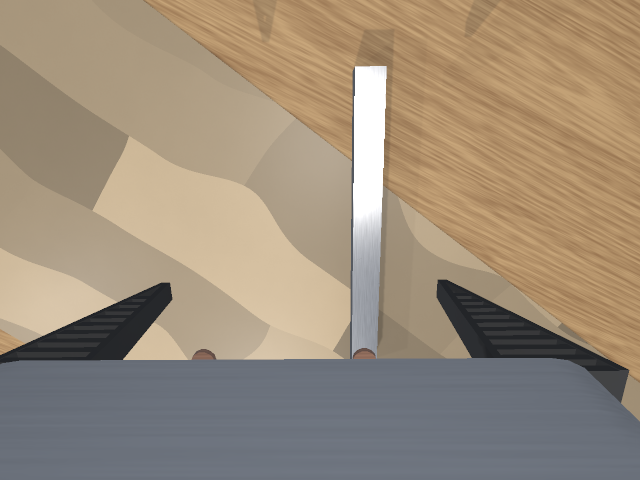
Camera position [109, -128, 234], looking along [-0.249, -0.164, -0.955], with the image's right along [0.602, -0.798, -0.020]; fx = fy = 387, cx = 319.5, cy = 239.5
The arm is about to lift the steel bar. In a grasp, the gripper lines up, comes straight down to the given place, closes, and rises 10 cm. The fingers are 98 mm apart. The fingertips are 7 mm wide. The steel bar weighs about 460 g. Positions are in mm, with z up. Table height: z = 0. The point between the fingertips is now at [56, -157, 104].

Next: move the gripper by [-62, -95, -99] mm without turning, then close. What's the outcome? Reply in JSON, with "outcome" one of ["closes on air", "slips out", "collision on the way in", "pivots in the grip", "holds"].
{"outcome": "closes on air"}

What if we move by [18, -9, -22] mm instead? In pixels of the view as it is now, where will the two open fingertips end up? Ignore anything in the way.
[230, 249] and [467, 246]

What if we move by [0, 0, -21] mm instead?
[190, 270] and [423, 267]

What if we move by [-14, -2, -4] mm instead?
[162, 315] and [414, 313]

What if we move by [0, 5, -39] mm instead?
[195, 249] and [406, 247]
